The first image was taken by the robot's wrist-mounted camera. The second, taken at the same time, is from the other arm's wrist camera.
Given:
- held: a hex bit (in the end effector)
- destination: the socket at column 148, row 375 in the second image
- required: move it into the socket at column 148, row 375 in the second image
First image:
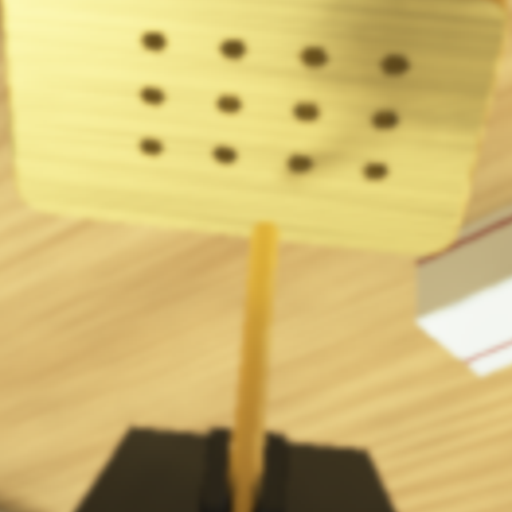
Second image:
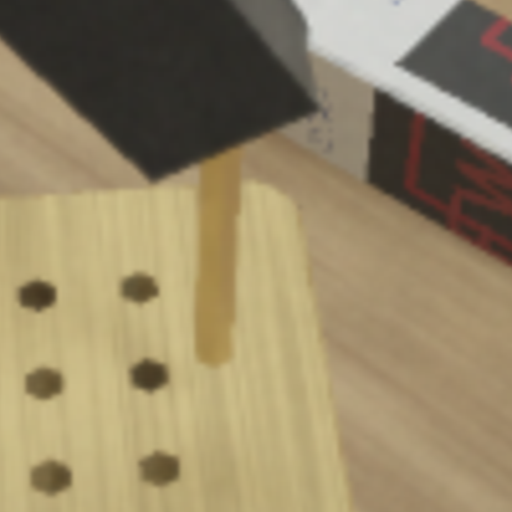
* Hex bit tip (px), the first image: (265, 227)
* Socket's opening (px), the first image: (299, 163)
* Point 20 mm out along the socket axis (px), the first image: (287, 303)
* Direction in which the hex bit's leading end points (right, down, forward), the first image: [0.14, -0.68, 0.72]
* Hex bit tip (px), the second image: (213, 353)
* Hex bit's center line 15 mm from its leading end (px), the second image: (218, 216)
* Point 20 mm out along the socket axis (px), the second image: (150, 202)
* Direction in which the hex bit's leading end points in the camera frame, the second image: [-0.01, 0.71, 0.70]
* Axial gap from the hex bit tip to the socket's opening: 6 mm
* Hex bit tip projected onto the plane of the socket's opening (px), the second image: (211, 403)
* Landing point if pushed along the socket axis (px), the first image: (269, 187)

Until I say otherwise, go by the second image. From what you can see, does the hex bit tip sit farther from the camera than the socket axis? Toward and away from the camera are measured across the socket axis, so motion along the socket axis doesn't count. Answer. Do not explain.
No

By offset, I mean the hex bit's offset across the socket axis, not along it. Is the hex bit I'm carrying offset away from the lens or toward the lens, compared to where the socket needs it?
It's offset toward the lens.

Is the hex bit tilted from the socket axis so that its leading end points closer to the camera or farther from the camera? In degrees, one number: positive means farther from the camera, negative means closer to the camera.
-1

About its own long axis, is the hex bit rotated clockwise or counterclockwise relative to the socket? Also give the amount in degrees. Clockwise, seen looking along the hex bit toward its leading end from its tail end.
Can't tell exactly from this view: somewhere between 25° clockwise and 9° counterclockwise. A closer look or another angle would help.

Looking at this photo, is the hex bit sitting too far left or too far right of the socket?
It's sitting too far right.
